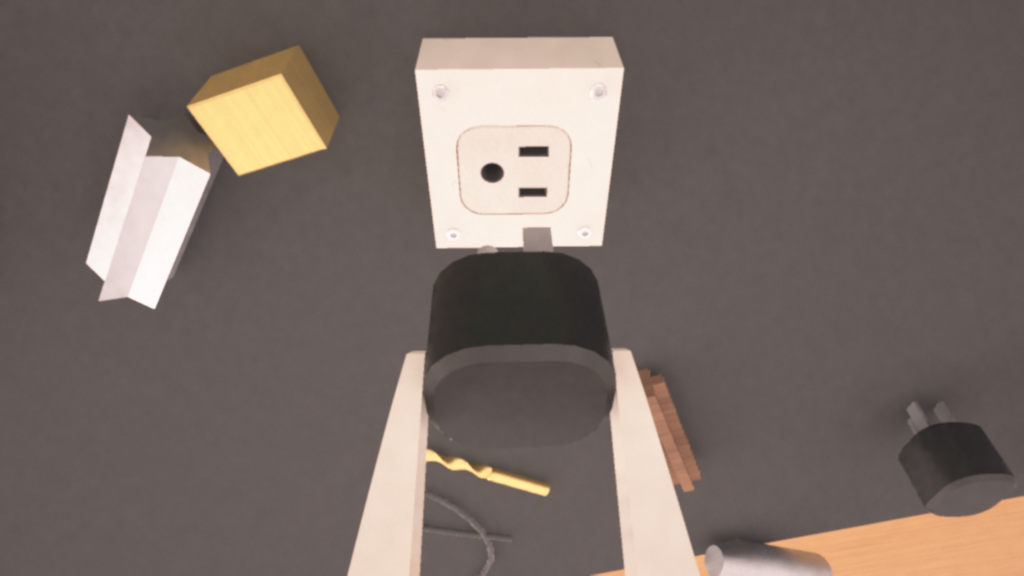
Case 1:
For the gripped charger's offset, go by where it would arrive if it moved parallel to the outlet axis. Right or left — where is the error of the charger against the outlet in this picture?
Left
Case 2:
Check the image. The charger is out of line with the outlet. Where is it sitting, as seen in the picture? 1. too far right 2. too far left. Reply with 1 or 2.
2
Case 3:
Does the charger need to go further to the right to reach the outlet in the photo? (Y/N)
Y
